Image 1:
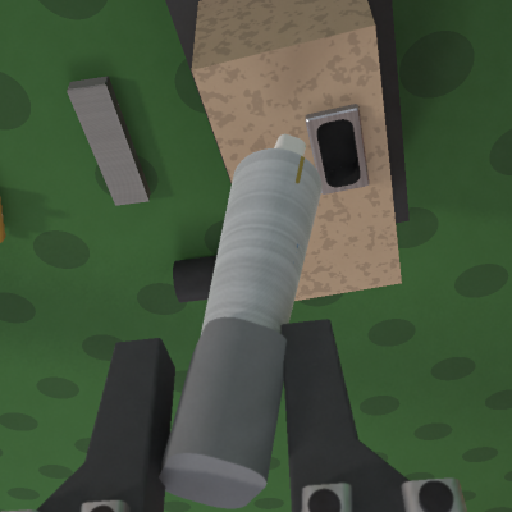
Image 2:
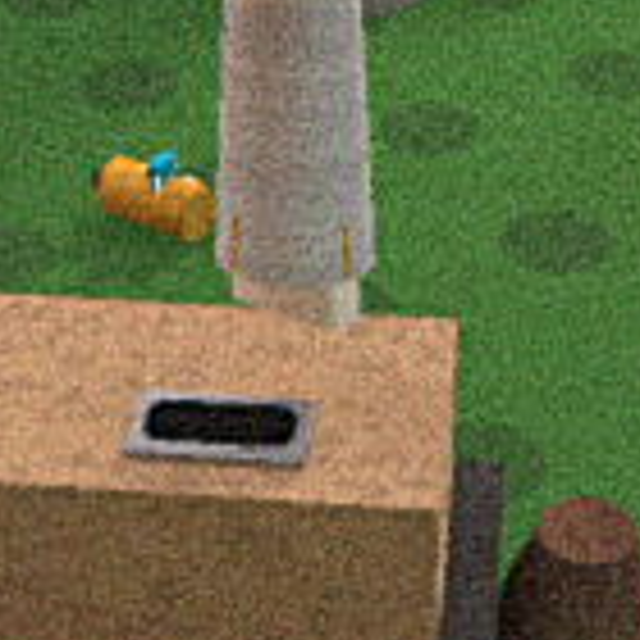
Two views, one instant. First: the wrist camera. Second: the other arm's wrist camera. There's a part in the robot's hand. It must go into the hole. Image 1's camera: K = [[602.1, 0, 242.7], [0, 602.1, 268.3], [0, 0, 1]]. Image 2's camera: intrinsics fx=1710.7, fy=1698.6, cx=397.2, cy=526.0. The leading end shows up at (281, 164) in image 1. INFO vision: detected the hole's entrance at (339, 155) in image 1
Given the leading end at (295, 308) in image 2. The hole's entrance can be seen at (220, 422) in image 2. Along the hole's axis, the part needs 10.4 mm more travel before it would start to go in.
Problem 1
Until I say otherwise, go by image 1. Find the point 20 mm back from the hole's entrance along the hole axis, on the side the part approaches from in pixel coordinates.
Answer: (348, 206)

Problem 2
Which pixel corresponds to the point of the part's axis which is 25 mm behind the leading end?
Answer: (264, 239)

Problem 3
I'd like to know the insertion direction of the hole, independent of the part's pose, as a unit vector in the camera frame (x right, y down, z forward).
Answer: [0.00, -0.74, 0.67]

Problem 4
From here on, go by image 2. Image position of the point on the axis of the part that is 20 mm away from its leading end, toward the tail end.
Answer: (294, 174)

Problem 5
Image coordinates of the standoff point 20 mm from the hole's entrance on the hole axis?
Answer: (211, 308)

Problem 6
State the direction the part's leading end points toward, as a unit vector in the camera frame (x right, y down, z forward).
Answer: [-0.02, 0.85, 0.53]

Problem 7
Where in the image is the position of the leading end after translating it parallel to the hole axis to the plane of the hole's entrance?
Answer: (297, 365)

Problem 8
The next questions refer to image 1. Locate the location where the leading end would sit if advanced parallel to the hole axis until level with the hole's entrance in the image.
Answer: (279, 138)

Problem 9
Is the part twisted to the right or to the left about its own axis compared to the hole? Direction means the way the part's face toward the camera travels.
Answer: Right

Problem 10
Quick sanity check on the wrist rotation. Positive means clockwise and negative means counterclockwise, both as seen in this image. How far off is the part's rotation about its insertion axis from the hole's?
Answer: 31°

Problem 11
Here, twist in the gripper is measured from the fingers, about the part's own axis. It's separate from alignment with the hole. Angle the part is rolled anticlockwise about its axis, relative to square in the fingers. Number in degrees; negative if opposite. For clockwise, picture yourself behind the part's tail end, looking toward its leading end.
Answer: -26

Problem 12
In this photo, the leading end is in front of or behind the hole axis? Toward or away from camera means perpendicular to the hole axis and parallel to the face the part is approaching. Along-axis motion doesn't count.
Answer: In front

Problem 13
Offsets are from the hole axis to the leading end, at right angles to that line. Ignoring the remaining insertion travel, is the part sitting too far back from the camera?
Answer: No.

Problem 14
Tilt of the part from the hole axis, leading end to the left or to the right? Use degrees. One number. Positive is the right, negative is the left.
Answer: +11

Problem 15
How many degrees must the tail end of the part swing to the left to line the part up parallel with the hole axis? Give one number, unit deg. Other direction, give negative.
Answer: -11

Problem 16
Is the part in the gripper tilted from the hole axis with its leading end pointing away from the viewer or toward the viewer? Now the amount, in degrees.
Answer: 1° toward

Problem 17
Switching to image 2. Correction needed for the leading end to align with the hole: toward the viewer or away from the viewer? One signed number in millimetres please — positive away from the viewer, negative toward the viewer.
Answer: -12

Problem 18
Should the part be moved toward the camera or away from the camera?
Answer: toward the camera

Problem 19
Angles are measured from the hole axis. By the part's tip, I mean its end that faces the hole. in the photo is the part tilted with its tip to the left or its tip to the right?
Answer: left

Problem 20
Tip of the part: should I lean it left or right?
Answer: Right.
